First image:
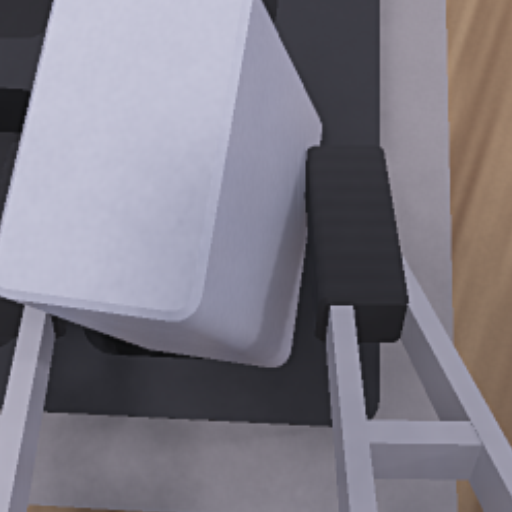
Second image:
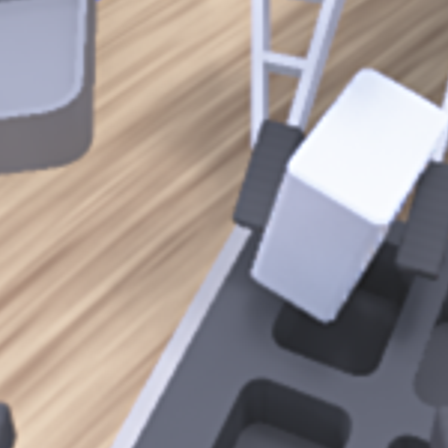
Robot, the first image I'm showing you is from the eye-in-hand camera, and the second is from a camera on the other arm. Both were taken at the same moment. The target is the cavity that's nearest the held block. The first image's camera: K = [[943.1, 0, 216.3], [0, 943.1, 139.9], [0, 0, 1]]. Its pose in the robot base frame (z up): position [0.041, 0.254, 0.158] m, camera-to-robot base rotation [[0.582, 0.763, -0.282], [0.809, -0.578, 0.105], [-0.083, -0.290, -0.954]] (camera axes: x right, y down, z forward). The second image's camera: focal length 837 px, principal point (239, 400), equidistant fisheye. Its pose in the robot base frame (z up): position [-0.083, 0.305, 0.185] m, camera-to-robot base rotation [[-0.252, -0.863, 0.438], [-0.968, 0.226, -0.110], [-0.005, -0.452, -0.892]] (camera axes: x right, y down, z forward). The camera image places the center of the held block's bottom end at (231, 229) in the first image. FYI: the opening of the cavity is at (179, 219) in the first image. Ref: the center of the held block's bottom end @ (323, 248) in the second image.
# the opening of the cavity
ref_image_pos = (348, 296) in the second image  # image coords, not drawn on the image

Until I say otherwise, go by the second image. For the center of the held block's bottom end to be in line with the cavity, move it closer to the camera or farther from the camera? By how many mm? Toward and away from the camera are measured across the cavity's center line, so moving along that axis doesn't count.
Closer, 4.8 mm

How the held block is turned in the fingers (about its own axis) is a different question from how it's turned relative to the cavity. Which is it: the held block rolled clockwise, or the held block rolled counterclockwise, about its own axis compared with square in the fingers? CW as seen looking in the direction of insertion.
Clockwise

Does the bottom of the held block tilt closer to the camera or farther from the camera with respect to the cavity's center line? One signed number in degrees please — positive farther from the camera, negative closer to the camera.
4

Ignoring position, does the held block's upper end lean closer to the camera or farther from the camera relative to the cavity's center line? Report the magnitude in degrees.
Closer, 4 deg

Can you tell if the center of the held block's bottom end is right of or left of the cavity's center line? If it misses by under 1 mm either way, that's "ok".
Left

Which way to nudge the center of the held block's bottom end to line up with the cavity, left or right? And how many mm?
Right, 6.8 mm

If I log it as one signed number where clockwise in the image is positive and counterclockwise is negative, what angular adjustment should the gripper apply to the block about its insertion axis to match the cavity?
-7°

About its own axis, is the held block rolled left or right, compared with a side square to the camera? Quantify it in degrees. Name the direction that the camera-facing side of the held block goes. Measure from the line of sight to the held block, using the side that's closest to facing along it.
Left, 7 deg

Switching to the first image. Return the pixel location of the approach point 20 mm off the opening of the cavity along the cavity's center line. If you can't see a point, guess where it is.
(158, 182)

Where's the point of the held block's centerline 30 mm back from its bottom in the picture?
(151, 155)

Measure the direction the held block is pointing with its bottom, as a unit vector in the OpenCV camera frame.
[0.27, 0.32, 0.91]

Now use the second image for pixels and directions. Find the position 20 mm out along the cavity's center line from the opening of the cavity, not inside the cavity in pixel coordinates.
(358, 240)

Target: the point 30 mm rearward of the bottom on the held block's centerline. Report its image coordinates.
(362, 165)

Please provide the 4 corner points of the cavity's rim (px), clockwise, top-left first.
(325, 219), (424, 255), (372, 383), (264, 342)

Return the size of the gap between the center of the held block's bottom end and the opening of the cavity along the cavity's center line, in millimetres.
9.5 mm

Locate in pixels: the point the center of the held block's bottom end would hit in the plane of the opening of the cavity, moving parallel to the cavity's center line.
(320, 273)

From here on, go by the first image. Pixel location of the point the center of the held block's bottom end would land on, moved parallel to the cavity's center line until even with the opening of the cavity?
(236, 243)
